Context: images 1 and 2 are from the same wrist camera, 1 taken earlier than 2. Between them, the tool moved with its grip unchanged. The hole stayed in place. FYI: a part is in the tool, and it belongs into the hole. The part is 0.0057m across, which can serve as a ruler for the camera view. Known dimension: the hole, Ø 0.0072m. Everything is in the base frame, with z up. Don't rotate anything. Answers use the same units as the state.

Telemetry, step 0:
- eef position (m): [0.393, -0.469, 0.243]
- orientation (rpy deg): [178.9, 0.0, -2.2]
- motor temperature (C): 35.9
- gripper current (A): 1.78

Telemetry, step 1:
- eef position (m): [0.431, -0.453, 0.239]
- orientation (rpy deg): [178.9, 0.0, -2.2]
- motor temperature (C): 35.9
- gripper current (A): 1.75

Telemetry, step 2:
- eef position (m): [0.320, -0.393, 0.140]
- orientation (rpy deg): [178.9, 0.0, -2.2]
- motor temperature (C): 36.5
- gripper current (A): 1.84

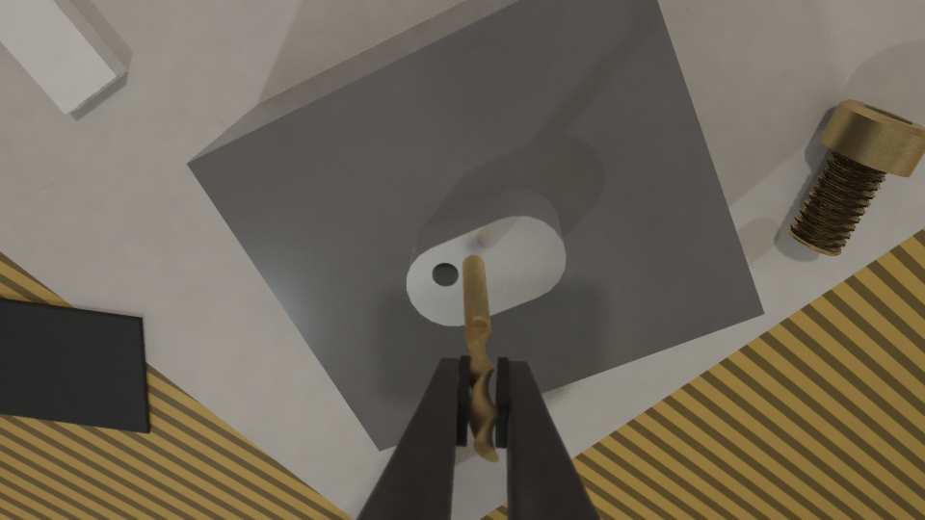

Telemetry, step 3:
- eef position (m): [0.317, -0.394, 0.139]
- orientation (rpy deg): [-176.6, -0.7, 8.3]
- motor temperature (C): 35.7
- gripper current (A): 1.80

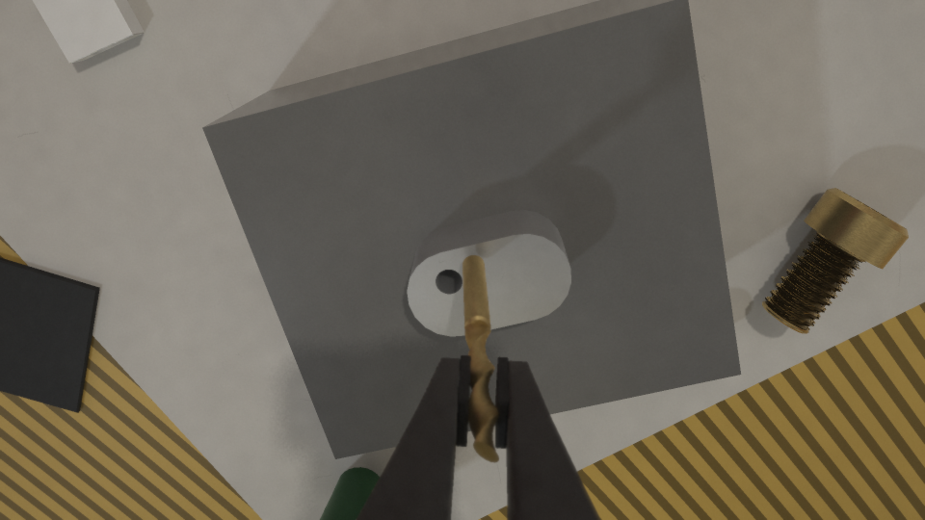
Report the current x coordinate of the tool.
0.317 m
